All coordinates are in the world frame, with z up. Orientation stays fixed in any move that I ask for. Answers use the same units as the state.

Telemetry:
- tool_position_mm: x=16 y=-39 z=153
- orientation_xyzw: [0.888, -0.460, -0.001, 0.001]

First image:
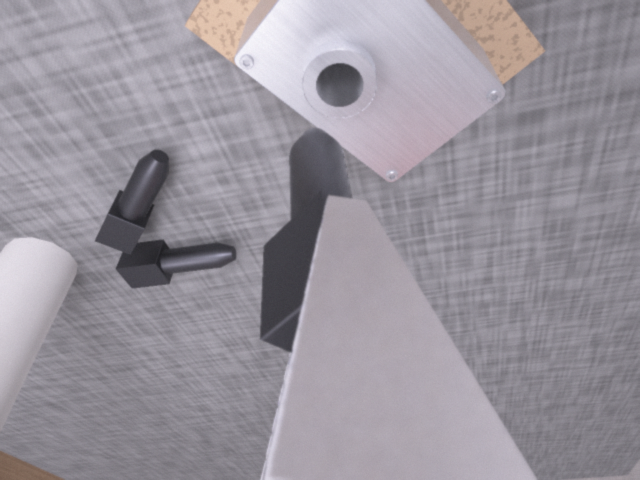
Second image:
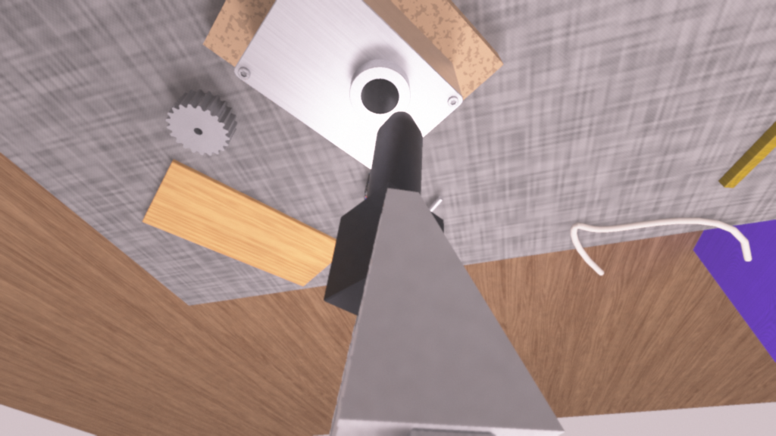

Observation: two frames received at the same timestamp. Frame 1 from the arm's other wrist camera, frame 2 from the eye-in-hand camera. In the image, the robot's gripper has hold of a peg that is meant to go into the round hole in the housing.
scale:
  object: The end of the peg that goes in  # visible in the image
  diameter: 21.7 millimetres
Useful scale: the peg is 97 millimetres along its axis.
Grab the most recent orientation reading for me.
[0.888, -0.460, -0.001, 0.001]
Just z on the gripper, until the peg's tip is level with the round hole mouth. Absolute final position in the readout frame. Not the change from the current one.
x=16 y=-39 z=118
